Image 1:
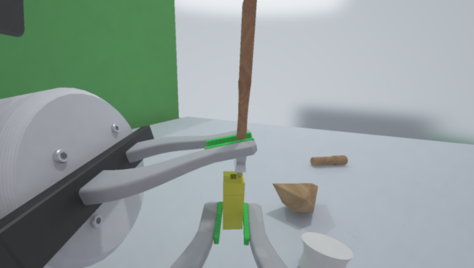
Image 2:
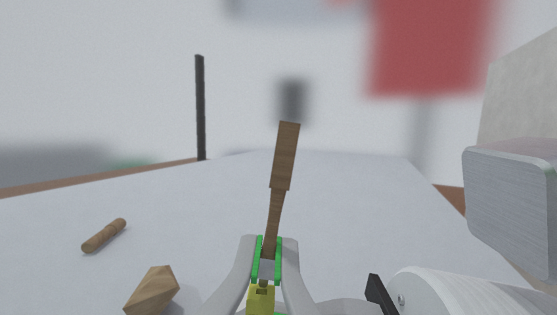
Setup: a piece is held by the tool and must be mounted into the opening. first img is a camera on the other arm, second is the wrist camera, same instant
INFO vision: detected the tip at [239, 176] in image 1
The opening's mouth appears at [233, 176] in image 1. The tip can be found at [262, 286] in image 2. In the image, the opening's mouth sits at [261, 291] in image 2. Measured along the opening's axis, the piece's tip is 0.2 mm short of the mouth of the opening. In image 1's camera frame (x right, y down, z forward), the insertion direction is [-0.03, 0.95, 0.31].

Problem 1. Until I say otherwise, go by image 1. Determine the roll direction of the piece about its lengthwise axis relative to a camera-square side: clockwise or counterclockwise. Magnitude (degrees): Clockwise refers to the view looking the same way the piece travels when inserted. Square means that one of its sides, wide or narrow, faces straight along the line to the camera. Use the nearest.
Hard to tell from this view: somewhere between 10 deg clockwise and 44 deg counterclockwise. A closer look or another angle would help.
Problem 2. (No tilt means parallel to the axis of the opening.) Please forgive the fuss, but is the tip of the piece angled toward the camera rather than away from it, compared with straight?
No
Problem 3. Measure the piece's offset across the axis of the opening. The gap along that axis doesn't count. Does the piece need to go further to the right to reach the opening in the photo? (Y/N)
N
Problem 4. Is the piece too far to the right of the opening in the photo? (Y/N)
Y
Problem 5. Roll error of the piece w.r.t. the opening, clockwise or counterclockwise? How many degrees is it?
Hard to tell from this view: probably between 4 deg clockwise and 24 deg counterclockwise. A closer look or another angle would help.
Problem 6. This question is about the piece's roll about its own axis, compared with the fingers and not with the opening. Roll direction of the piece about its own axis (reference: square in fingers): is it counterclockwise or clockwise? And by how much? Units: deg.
Can't tell exactly from this view: probably between 21 deg clockwise and 7 deg counterclockwise. I'd look again from closer, or from another side.
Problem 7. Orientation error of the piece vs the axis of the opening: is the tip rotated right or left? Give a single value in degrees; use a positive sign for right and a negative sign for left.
-1
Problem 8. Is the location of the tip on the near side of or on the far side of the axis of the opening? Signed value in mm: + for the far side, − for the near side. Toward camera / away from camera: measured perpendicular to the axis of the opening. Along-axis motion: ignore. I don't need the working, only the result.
0.1
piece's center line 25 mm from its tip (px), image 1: [241, 128]
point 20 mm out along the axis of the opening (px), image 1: [234, 138]
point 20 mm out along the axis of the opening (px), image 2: [265, 248]
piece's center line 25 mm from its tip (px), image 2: [271, 234]
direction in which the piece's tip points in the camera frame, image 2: [-0.16, 0.98, 0.15]
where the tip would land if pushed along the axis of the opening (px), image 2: [262, 286]
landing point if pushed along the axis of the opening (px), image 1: [239, 176]
